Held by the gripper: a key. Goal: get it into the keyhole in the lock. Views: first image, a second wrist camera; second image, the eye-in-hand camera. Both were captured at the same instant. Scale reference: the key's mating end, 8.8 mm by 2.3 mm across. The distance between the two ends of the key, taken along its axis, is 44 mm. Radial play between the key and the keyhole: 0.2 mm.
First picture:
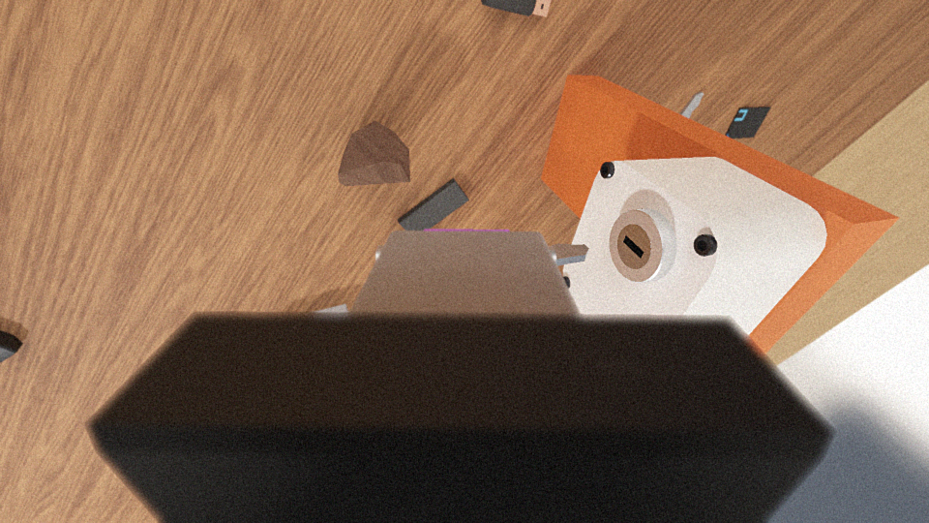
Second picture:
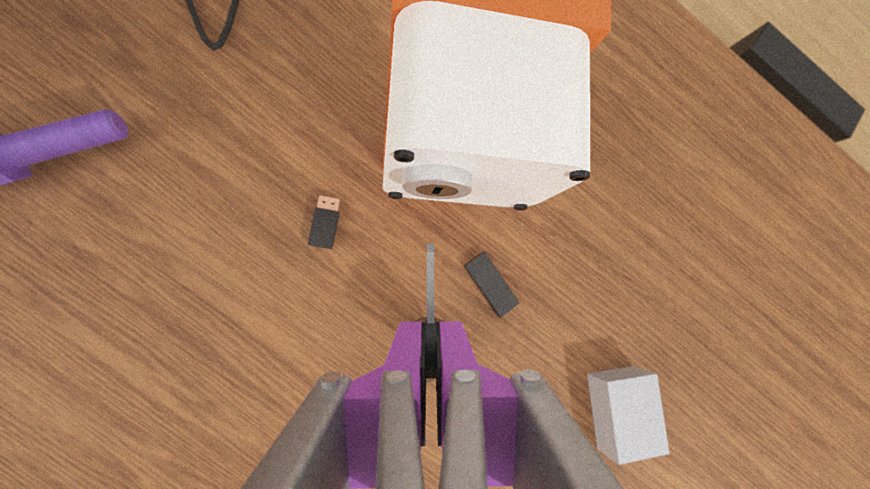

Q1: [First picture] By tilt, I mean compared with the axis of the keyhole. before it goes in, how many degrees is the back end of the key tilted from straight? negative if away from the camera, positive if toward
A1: -4°
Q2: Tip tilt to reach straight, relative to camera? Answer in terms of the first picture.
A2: 4° away from the camera.
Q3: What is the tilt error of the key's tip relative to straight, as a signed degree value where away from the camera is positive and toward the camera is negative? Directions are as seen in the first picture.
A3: -4°
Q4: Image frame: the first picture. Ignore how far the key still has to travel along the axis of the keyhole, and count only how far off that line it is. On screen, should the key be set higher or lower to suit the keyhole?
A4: lower
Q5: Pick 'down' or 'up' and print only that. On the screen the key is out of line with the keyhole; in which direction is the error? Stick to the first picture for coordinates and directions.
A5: up
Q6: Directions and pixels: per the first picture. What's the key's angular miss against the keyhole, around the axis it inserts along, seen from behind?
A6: 9 degrees counterclockwise
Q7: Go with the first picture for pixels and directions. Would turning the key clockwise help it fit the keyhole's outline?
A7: Yes.
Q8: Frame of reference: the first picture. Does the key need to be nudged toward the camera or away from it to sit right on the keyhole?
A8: Away from it
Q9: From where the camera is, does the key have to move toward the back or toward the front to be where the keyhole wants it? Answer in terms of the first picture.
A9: back
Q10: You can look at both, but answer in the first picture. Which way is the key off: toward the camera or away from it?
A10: Toward the camera, 0.8 mm.
